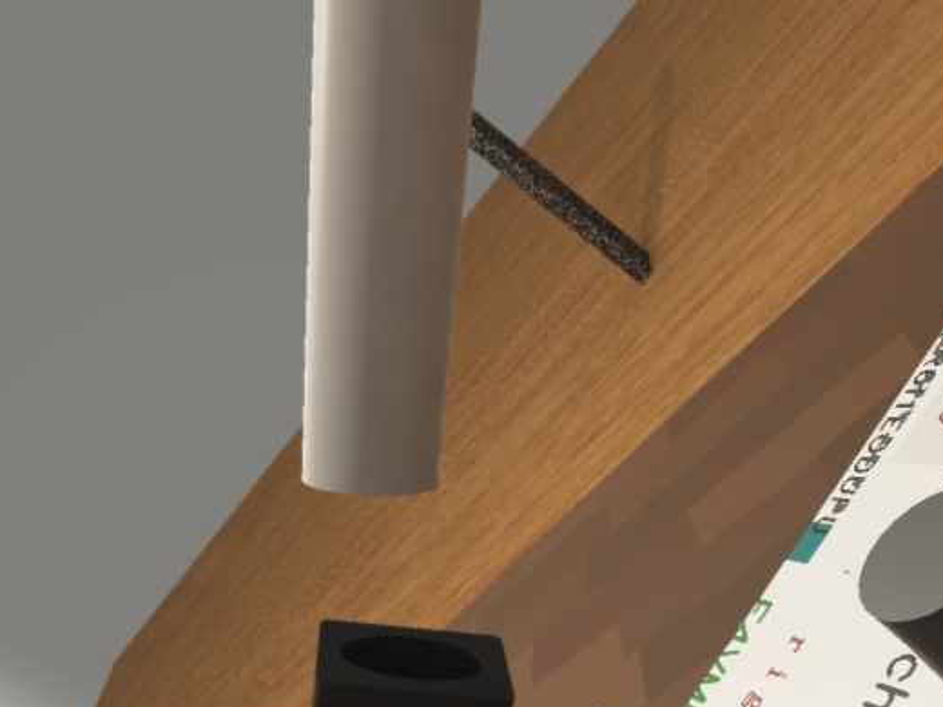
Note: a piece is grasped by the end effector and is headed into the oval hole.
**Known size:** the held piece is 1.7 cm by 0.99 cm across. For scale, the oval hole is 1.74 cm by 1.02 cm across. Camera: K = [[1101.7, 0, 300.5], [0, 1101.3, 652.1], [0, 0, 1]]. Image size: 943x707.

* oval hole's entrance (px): (413, 657)
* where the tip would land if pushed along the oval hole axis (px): (357, 591)

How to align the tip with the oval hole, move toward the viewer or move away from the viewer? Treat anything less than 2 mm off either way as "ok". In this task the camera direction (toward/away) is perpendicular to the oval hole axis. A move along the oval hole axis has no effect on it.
toward

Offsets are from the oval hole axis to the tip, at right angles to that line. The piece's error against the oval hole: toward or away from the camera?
Away

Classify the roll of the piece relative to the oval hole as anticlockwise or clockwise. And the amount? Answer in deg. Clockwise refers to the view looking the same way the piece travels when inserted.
anticlockwise, 1 deg
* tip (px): (370, 481)
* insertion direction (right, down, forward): [-0.08, 0.87, 0.49]
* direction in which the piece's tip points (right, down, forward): [-0.02, 0.88, 0.48]

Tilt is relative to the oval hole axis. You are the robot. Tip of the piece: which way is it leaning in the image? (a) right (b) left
a
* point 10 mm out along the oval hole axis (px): (424, 581)
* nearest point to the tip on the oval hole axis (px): (431, 538)
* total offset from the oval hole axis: 17.7 mm
